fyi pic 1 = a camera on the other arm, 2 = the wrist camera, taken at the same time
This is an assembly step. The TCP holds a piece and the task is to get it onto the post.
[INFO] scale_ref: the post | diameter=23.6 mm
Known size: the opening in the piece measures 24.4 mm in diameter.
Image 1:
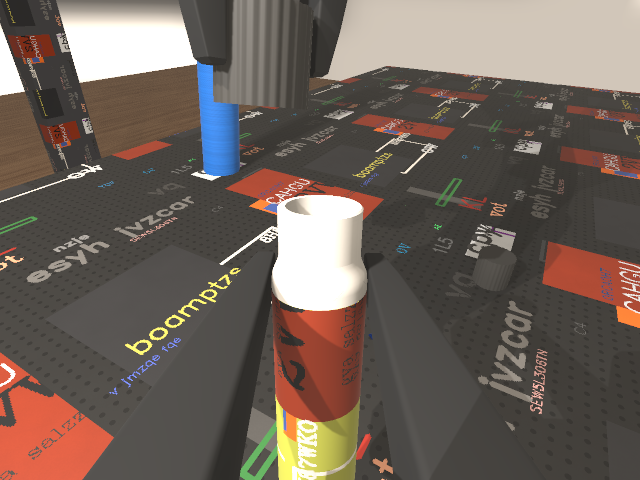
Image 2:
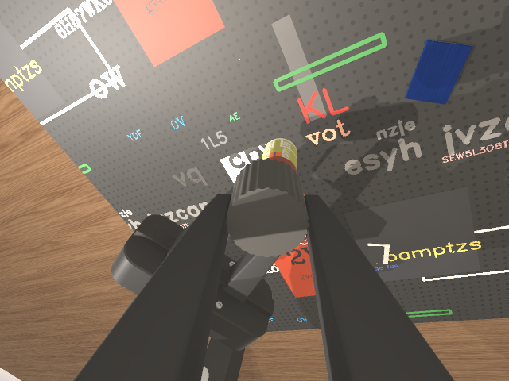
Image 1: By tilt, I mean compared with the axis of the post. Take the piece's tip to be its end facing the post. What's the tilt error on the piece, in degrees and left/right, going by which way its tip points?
4° left

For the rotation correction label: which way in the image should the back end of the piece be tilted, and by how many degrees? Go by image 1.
Left, 4°

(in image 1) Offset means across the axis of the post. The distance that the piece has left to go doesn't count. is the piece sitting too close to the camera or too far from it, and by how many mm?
too far from the camera, 27 mm

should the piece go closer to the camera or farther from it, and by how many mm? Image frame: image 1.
closer to the camera, 27 mm

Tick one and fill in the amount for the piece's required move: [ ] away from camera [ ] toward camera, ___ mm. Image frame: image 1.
Toward camera, 27 mm

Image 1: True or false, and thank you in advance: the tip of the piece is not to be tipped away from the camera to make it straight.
False

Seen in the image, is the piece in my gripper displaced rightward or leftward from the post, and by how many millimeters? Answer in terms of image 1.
Leftward, 17 mm

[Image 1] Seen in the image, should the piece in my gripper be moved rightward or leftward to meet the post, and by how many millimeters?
Rightward, 17 mm
